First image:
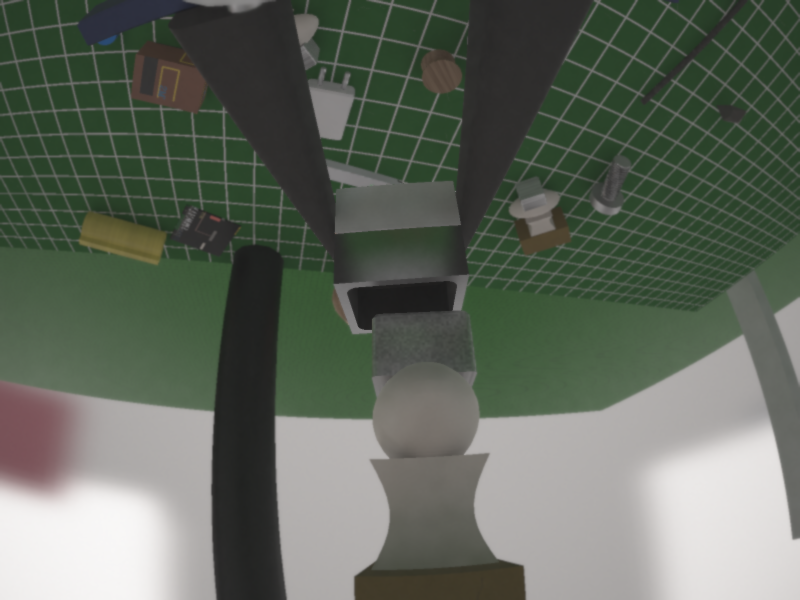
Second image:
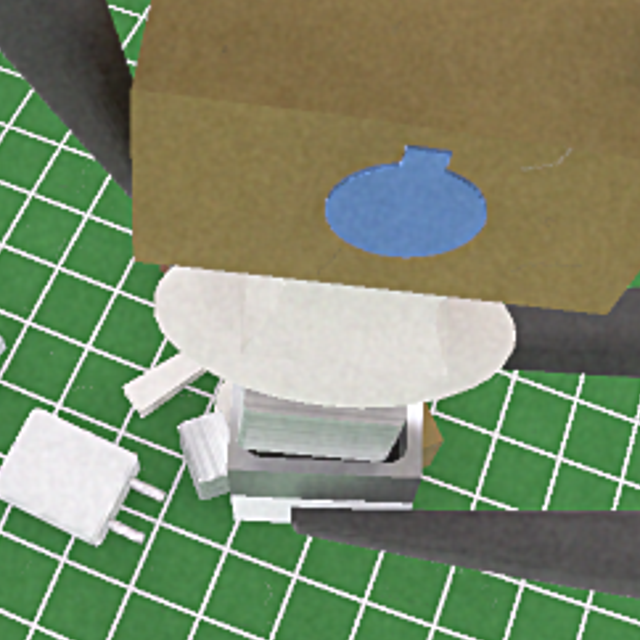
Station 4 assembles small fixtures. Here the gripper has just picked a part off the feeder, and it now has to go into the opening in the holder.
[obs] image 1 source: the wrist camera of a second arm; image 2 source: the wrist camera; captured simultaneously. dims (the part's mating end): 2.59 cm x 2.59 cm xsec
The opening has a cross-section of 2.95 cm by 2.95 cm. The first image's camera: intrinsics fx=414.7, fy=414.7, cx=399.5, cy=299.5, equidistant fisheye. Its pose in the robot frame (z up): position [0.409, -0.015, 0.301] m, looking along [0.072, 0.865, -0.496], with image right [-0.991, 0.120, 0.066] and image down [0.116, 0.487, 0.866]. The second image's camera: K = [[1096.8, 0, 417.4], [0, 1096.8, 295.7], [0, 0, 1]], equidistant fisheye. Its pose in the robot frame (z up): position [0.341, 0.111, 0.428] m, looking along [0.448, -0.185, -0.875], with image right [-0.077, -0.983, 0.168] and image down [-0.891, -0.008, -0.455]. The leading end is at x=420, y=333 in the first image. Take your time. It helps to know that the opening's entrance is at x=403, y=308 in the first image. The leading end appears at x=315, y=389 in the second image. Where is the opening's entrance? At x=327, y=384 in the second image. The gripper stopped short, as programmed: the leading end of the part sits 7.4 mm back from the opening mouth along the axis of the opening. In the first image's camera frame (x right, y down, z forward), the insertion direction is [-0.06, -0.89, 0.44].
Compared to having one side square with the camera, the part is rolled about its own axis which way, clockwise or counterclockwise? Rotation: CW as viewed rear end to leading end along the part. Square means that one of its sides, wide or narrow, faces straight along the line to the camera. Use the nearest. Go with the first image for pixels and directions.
clockwise
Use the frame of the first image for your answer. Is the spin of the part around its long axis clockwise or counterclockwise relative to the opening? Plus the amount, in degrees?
clockwise, 0.7°
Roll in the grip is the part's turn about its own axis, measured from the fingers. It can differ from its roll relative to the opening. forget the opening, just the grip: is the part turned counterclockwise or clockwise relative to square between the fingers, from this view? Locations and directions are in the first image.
clockwise
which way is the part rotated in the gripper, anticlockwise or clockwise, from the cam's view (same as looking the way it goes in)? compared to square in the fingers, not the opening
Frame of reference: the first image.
clockwise
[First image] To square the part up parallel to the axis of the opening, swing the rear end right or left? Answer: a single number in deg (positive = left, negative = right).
-1.3
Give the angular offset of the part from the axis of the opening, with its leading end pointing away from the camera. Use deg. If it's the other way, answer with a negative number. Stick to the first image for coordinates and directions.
6.0
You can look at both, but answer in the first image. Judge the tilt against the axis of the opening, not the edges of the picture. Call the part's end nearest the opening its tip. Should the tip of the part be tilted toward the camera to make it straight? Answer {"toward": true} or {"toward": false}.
{"toward": true}
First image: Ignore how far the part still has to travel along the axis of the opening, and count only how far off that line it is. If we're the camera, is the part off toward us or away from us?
away from us
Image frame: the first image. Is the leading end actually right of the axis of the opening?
yes
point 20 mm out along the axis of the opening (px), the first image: x=408, y=374
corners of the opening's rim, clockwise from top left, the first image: x=345, y=288, x=458, y=280, x=450, y=324, x=359, y=330
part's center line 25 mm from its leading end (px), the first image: x=425, y=417
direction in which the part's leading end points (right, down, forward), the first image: [-0.03, -0.85, 0.53]
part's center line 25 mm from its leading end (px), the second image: x=335, y=324
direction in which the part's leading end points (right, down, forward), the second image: [-0.21, 0.48, 0.85]
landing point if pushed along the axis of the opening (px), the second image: x=314, y=405
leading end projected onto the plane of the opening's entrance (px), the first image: x=418, y=310
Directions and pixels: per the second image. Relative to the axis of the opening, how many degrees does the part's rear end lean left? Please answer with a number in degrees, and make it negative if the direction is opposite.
-5.9
